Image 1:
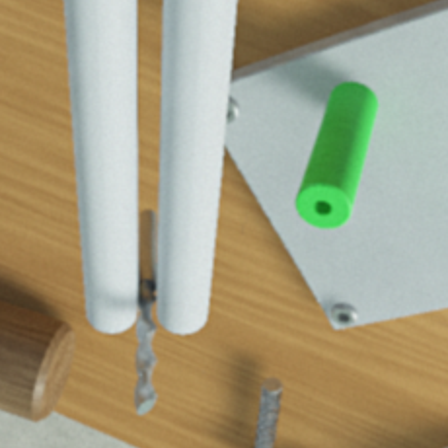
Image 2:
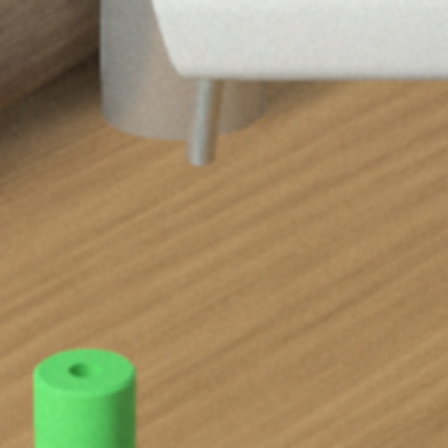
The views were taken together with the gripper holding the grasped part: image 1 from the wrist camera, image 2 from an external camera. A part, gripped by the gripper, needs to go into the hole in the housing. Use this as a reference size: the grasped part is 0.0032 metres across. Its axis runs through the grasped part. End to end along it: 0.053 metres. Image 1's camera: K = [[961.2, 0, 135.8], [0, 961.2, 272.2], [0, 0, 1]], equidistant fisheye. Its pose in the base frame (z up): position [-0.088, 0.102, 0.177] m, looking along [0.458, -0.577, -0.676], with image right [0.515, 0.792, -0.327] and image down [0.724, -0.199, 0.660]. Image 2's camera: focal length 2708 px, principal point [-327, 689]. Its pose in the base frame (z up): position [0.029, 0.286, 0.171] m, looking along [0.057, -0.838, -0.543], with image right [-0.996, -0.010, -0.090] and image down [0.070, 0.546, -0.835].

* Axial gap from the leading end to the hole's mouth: 12.0 mm
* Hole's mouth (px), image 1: [322, 208]
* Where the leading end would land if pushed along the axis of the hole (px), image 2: [199, 258]

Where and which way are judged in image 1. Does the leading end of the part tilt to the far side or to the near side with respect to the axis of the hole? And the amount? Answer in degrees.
16° to the far side

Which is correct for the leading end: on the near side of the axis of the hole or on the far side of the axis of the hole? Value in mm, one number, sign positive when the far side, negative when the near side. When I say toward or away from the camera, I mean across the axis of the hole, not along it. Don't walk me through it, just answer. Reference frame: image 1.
+7.2
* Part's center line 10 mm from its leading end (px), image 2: [208, 88]

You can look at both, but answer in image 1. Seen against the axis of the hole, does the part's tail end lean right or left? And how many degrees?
14° right

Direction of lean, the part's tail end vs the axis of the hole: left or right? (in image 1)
Right
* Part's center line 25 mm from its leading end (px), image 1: [147, 292]
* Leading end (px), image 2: [200, 157]
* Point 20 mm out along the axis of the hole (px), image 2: [83, 190]
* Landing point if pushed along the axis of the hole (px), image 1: [168, 176]
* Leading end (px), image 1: [147, 215]
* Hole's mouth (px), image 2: [85, 370]
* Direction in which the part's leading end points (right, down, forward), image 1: [0.02, -0.53, 0.85]
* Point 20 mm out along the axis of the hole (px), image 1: [300, 281]
